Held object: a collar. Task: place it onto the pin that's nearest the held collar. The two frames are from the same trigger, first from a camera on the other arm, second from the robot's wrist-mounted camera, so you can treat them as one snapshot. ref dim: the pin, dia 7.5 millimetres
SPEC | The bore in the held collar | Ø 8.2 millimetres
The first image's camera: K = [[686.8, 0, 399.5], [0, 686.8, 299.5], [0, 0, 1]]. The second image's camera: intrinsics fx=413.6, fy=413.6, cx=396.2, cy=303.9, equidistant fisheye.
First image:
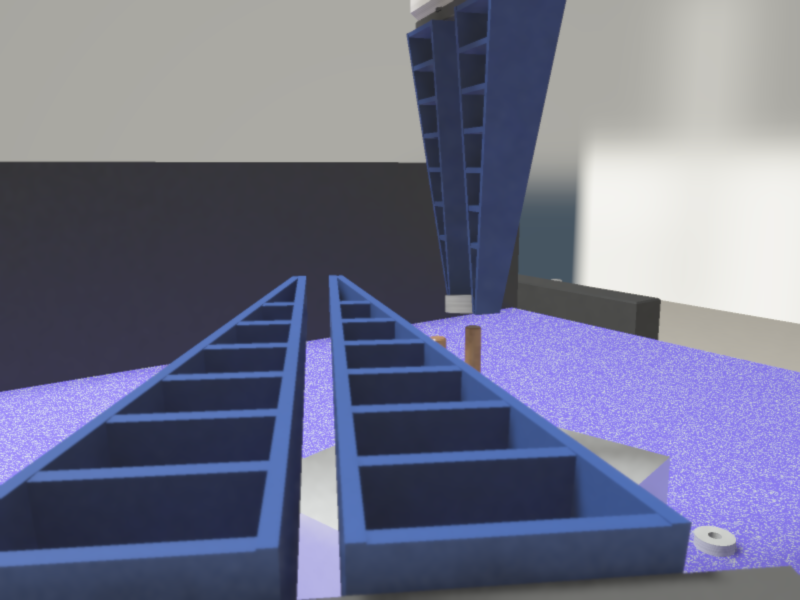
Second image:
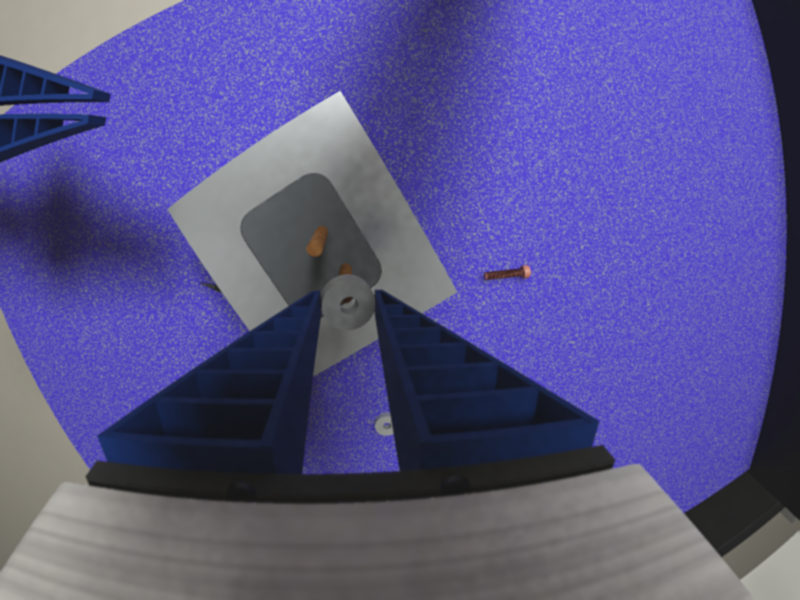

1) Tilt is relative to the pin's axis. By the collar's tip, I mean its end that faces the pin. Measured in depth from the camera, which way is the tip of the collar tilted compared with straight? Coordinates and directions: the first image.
Toward the camera
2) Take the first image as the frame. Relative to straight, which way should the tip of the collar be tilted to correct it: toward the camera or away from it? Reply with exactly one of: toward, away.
away
